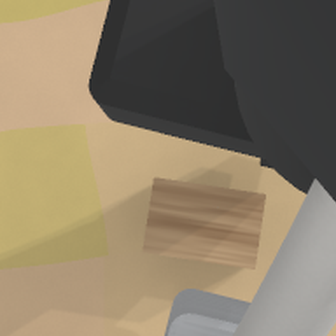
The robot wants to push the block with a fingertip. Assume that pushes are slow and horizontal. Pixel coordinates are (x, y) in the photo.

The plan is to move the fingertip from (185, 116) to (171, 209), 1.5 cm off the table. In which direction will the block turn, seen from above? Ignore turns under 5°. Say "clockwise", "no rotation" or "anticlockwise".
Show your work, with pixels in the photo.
In the photo, it goes mostly down.
The center of mass is at (203, 223).
The push's line passes left of the center of mass.
Pushing down, left of the center of mass, turns it counterclockwise.
Answer: anticlockwise
